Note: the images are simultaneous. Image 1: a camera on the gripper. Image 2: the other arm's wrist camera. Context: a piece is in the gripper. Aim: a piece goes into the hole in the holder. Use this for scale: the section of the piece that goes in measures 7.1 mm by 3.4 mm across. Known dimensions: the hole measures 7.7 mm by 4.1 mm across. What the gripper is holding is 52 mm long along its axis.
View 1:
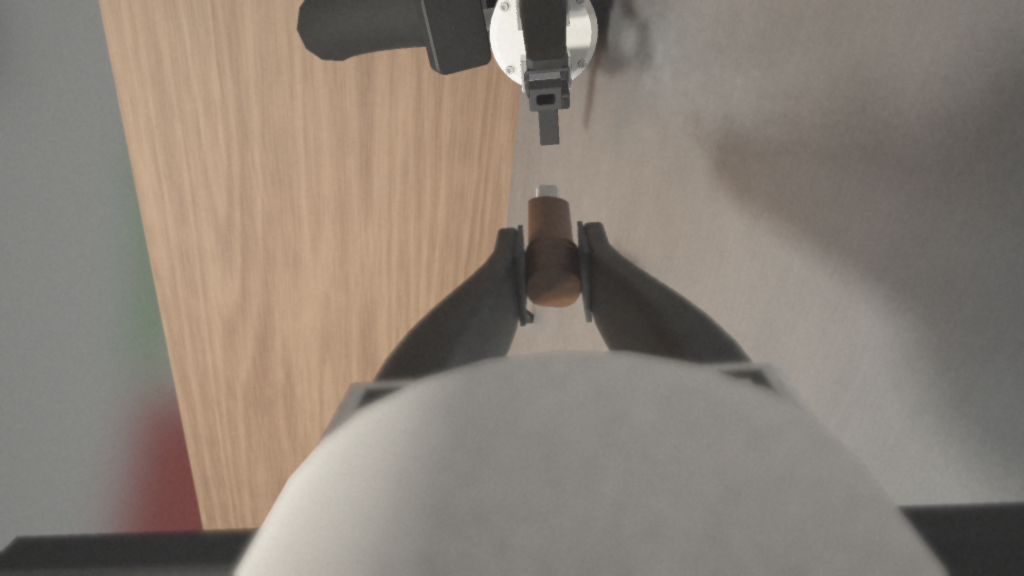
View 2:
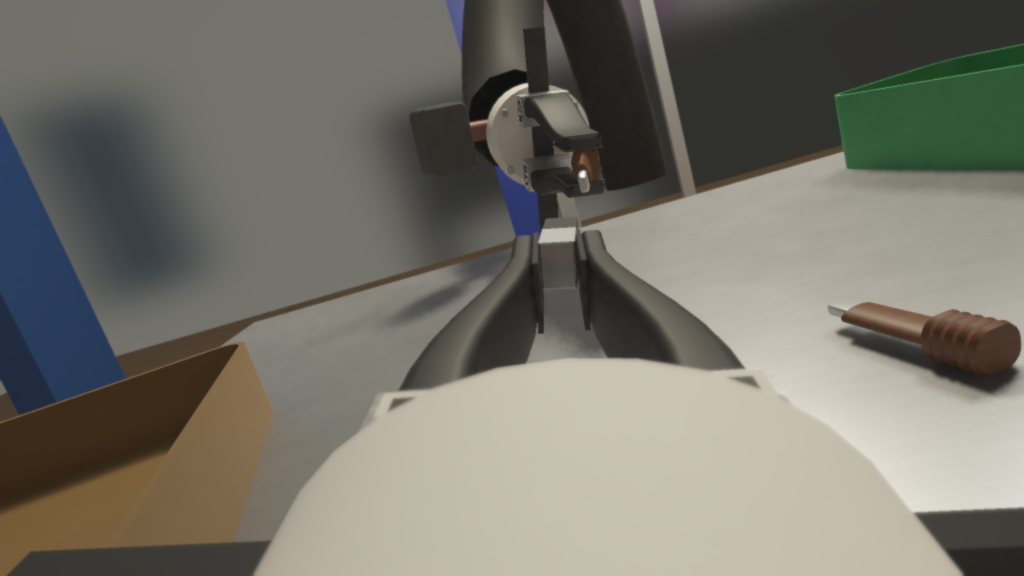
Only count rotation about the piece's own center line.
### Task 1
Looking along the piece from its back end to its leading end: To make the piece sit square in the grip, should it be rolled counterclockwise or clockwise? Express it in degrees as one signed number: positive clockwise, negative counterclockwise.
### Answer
-9
